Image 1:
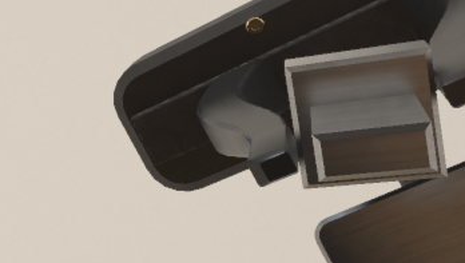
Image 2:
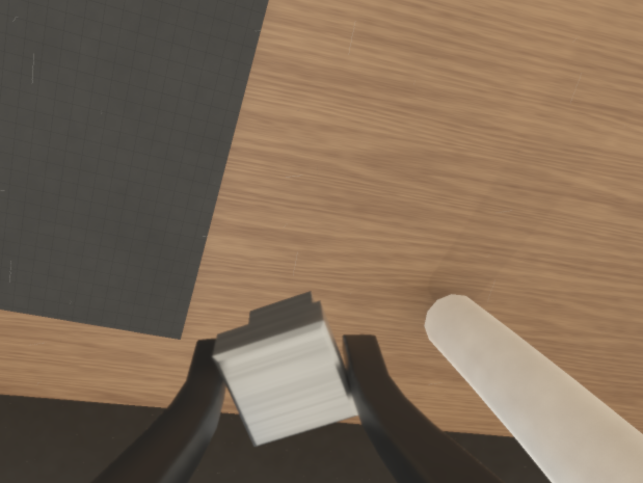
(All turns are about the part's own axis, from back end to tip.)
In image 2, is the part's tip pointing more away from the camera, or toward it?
away
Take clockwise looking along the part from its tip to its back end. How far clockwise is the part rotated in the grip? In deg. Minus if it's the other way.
18
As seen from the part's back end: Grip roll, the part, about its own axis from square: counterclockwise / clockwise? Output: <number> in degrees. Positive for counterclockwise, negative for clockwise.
18
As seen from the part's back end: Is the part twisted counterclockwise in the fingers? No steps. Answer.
yes
